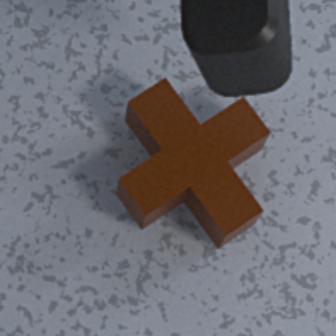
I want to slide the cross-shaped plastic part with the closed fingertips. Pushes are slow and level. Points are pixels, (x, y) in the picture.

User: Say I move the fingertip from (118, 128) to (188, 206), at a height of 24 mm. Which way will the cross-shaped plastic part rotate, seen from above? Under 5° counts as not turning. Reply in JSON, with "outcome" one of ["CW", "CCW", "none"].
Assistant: {"outcome": "CCW"}
